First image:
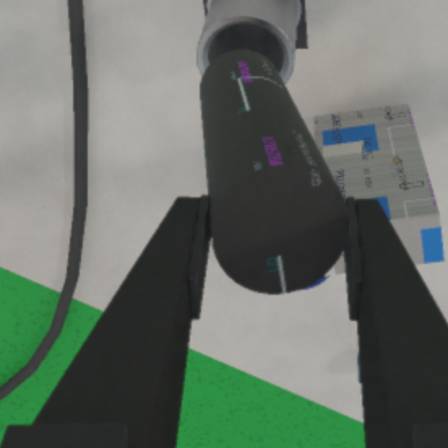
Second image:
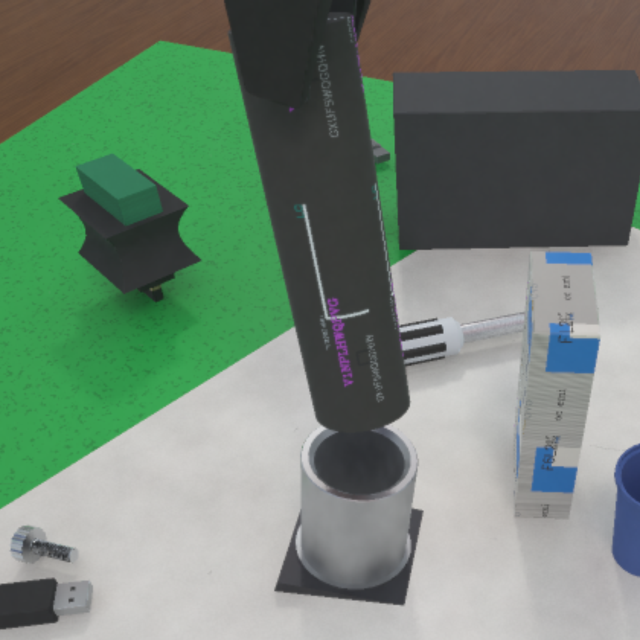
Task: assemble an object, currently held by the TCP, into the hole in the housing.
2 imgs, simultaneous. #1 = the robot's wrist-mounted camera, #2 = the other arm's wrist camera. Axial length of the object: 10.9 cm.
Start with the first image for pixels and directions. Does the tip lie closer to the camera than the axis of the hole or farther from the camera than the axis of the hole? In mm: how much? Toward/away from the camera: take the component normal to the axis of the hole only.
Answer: 0 mm

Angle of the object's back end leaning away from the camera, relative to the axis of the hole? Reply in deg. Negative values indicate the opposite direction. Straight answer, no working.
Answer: -18

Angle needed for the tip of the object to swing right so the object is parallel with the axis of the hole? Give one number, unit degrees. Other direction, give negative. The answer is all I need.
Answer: 8

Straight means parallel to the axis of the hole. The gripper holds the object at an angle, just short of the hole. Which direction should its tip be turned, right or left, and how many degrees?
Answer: Right, 8 degrees
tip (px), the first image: (241, 89)
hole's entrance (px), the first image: (245, 59)
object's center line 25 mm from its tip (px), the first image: (247, 110)
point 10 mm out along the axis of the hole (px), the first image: (243, 72)
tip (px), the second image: (362, 407)
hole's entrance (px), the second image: (359, 456)
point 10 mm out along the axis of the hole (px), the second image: (361, 436)
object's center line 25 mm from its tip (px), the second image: (349, 336)
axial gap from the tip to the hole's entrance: 23 mm
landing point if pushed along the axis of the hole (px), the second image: (359, 456)
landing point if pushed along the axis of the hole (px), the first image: (246, 59)
